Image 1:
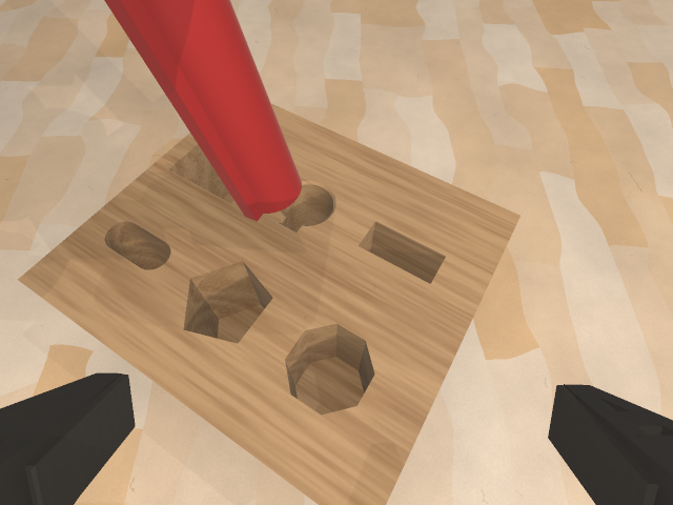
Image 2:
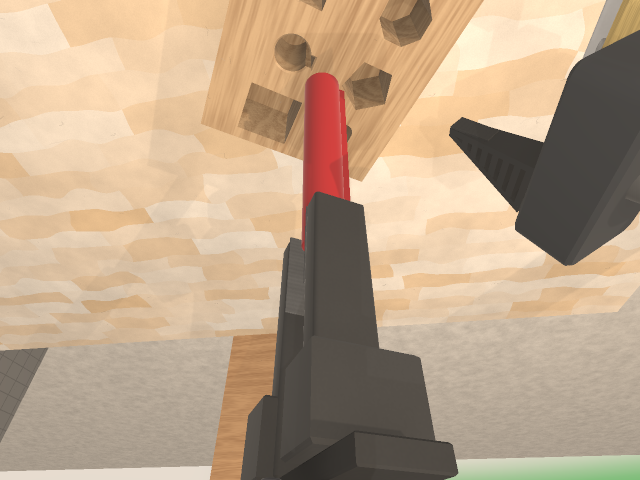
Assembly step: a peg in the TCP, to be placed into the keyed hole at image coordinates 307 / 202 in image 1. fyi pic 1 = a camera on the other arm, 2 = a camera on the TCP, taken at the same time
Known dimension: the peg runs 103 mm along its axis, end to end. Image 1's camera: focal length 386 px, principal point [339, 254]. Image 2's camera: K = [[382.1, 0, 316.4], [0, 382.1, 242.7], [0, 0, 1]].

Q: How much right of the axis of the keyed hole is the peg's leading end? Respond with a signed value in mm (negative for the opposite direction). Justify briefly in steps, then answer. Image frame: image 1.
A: Tip at [274, 191], keyed hole at [307, 202]
Gap along the axis ≈ 27.2 mm
Pushed straight in, it lands at [283, 236]
Its miss has a component of 29.1 px left
Scale that way ≈ 2.53 px/mm
Offset = 29.1 / 2.53 = 11.5 mm
Final answer: -11.5
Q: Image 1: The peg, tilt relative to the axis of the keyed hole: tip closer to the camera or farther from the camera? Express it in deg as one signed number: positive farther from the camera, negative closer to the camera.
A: -3
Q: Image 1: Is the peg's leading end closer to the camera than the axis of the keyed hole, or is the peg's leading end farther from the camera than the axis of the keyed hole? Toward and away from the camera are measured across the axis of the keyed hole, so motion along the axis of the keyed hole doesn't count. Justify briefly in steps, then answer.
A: Image 1: tip at [274, 191], keyed hole at [307, 202]
Image 2: tip at [321, 86], keyed hole at [291, 54]
Let g be the gap along the axis, d the offset away from image 1's camera, and s the offset to the right in image 1
s ≈ -11.5 mm
In image 1 it looks 4.6 mm out along the axis: 0.62 g + 0.79 d + 0.05 s = 4.6
In image 2 it looks 18.5 mm across the axis (right is positive): -0.89 d - 0.46 s = 18.5
Solving: g = 27.3 mm, d = -14.8 mm
Final answer: closer
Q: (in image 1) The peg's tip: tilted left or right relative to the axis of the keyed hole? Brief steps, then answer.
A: Tip at [274, 191]
50 mm back along its center line: [198, 40]
If it were straight, that would be at [243, 39]
The difference has a component of 45.9 px left
At about 4.74 px/mm, that's 45.9 / 4.74 = 9.7 mm
Its back end leans asin(9.7 / 50) = 11° that way, so its tip points right
Final answer: right
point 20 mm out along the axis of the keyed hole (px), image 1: [304, 168]
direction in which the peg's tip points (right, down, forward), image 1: [0.18, 0.52, 0.84]
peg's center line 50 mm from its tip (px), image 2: [322, 153]
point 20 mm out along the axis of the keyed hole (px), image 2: [290, 69]
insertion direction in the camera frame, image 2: [0.01, -0.75, 0.66]
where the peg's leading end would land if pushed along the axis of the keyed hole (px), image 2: [321, 65]
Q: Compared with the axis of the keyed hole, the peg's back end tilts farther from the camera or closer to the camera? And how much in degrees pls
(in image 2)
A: farther, 12°
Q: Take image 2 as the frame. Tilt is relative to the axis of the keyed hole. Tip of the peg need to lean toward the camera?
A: No
